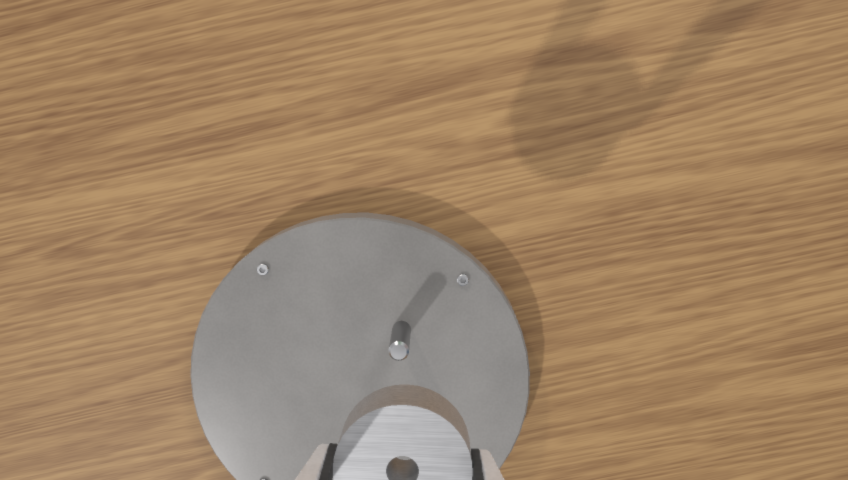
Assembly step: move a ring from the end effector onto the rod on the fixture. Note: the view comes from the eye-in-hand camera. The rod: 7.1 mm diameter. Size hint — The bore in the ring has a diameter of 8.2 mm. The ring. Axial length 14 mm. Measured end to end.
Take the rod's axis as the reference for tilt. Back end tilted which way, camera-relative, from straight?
Toward the camera.

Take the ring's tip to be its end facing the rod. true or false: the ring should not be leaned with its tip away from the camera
true

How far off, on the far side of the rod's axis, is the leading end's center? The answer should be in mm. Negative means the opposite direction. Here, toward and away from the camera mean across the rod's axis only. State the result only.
5.0

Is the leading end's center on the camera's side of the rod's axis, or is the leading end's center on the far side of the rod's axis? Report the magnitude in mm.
Far side, 5.0 mm

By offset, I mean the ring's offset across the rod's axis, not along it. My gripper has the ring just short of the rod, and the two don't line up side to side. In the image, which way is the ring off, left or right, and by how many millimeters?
Right, 4.9 mm

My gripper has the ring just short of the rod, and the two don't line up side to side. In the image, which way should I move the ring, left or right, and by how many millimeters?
Left, 4.9 mm

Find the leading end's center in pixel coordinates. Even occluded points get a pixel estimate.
[405, 445]

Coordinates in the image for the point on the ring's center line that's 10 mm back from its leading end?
[403, 463]

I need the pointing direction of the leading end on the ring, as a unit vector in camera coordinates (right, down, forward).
[0.02, -0.15, 0.99]

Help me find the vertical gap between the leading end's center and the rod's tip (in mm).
52.2 mm

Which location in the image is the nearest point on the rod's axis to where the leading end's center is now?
[388, 426]

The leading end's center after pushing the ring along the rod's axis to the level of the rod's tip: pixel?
[411, 366]

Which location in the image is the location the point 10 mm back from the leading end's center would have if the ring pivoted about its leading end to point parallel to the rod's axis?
[403, 466]

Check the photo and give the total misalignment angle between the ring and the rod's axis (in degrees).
4 degrees
